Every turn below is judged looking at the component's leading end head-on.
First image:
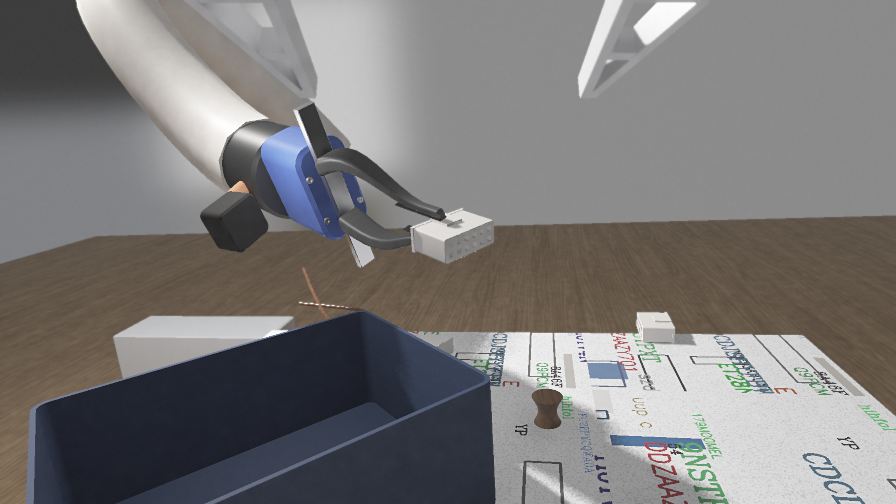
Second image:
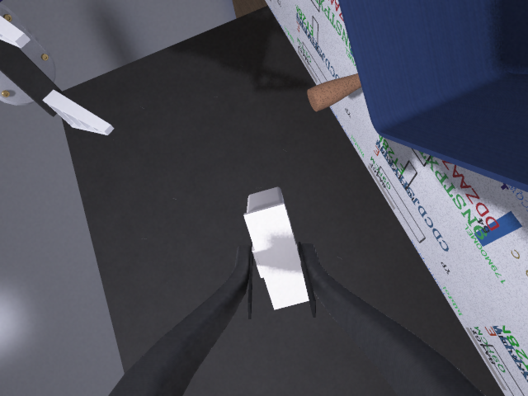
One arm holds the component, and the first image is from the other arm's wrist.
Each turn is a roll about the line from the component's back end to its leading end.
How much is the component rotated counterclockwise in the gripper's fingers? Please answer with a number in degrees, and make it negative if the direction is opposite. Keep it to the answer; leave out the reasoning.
-15
